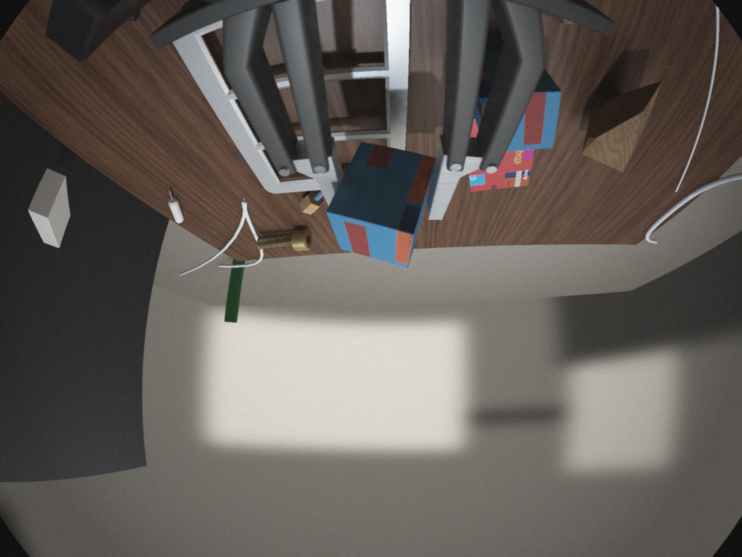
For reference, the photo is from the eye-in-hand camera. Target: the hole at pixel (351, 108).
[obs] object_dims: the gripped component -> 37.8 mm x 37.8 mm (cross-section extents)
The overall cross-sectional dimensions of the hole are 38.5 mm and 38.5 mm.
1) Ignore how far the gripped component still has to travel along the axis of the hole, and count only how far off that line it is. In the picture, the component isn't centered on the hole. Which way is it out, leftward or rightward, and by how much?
Rightward, 25.5 mm
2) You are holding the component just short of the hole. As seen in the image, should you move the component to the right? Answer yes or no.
No
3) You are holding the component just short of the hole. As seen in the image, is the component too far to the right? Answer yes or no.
Yes
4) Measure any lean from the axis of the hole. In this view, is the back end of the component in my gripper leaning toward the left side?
Yes
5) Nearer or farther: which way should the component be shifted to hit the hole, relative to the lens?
Nearer
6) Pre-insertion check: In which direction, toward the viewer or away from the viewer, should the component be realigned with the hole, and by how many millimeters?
Toward the viewer, 18.7 mm
